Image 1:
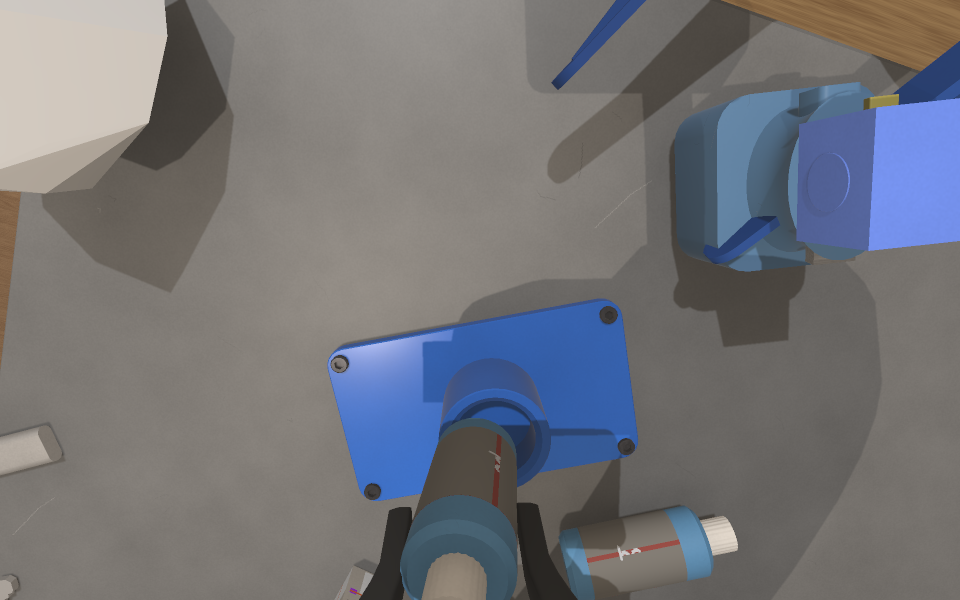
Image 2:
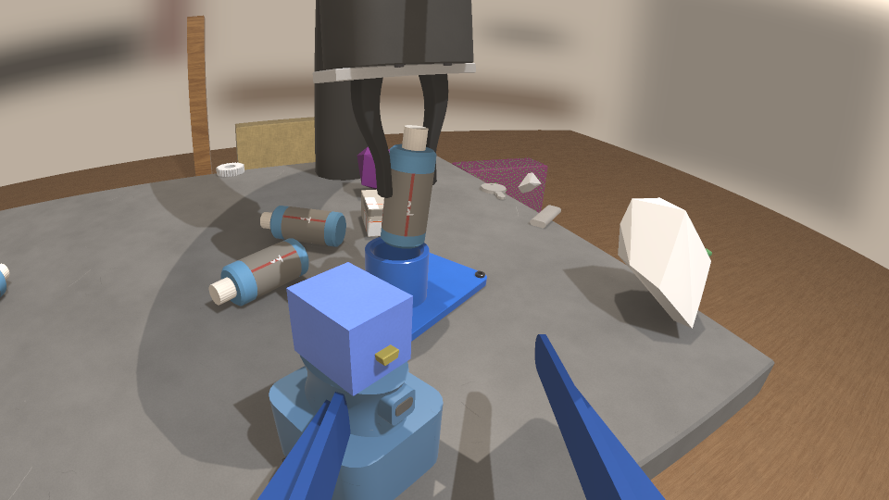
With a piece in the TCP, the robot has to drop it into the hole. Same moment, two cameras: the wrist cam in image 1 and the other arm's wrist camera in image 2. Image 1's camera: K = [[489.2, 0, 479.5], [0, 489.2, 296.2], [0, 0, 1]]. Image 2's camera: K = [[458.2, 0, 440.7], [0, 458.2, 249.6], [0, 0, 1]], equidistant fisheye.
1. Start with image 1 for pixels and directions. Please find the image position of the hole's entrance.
(494, 442)
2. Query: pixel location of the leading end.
(476, 452)
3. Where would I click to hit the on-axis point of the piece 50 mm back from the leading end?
(460, 559)
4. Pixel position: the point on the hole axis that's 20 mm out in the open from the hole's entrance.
(498, 475)
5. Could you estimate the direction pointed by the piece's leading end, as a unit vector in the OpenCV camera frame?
[0.07, -0.18, 0.98]
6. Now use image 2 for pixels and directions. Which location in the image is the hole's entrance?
(397, 248)
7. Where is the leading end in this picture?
(402, 240)
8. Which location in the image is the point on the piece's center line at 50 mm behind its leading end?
(412, 158)
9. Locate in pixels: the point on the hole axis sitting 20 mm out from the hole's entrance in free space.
(397, 216)
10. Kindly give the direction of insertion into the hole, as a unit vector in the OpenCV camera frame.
[-0.06, 0.90, 0.44]
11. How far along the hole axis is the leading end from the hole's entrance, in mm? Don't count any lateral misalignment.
2 mm
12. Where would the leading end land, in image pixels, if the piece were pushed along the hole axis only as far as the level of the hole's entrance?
(402, 243)
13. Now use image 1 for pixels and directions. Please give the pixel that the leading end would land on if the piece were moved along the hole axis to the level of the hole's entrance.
(476, 449)
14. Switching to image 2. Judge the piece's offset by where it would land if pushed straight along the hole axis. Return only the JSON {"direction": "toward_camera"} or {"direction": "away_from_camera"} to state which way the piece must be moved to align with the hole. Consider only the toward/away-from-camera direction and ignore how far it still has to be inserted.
{"direction": "toward_camera"}
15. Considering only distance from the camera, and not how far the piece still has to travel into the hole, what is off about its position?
It is too far from the camera
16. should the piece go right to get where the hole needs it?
no
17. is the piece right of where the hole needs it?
yes
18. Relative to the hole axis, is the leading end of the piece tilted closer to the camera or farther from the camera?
closer
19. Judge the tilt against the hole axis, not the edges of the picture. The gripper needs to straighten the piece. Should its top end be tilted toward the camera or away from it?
toward
